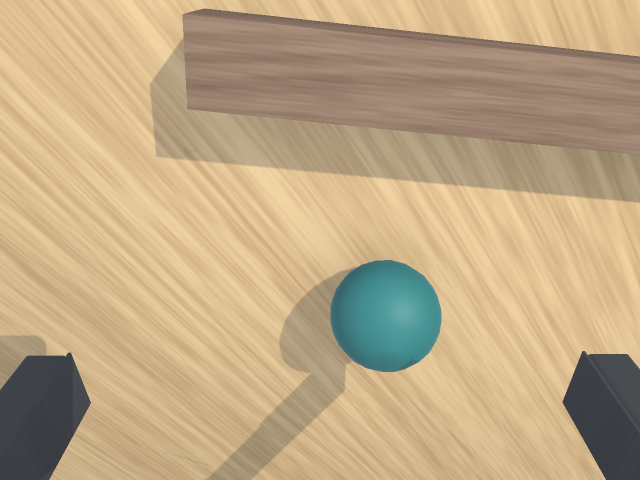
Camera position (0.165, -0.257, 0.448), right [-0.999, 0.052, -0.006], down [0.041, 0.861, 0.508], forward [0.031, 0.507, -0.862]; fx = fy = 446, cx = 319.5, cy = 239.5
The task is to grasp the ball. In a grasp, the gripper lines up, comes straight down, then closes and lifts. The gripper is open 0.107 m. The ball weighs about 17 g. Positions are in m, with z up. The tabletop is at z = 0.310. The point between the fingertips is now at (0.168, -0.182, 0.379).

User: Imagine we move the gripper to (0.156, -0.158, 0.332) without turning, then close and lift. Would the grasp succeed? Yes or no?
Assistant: Yes
